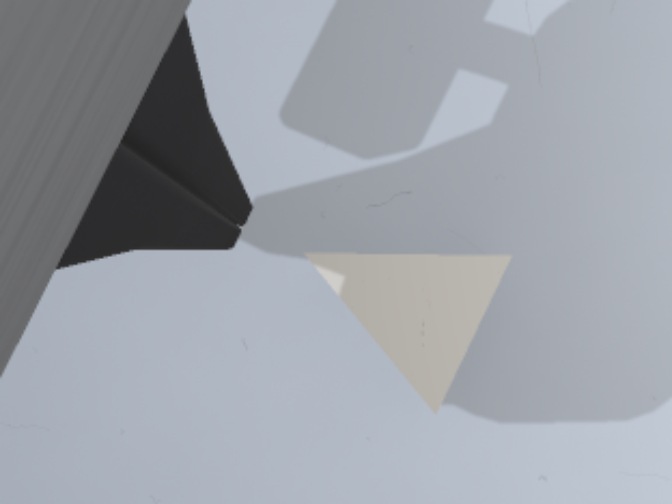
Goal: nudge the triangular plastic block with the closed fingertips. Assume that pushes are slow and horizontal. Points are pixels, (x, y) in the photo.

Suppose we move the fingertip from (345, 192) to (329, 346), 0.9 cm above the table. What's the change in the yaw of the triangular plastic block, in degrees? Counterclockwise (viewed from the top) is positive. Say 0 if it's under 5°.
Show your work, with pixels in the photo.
In the photo, it goes mostly down.
The center of mass is at (415, 309).
The push's line passes left of the center of mass.
Pushing down, left of the center of mass, turns it counterclockwise.
Answer: 53
